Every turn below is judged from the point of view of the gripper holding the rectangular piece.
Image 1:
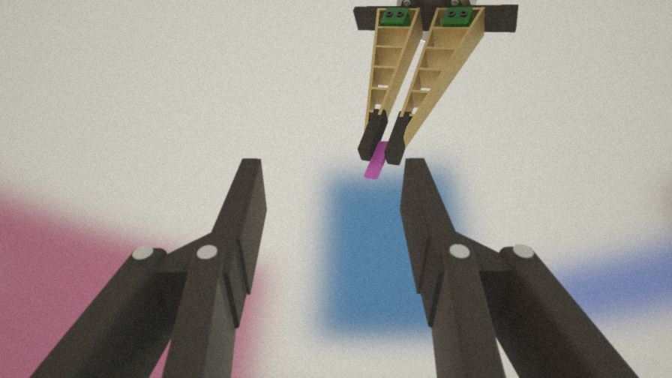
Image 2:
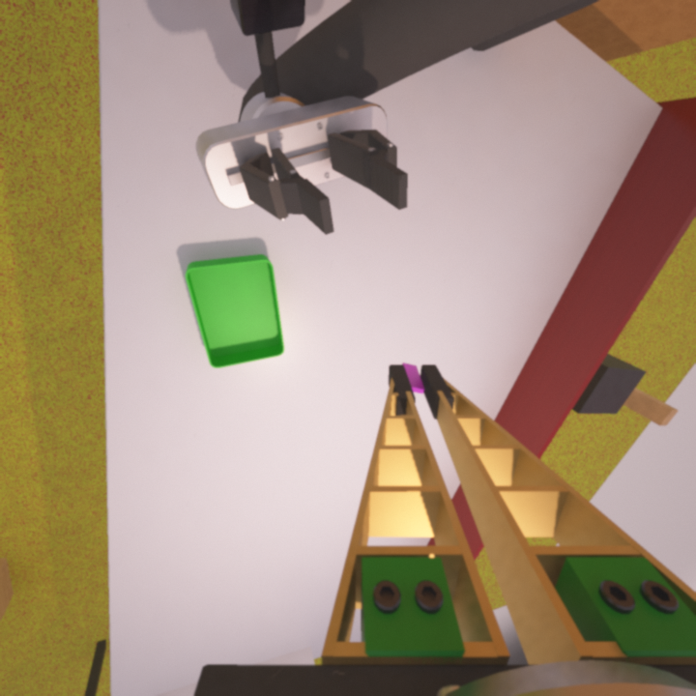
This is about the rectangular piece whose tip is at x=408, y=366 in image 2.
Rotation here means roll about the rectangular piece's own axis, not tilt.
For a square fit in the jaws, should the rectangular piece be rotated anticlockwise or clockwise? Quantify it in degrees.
13.2 degrees anticlockwise
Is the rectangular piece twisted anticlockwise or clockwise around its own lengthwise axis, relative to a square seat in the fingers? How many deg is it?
13.2 degrees clockwise
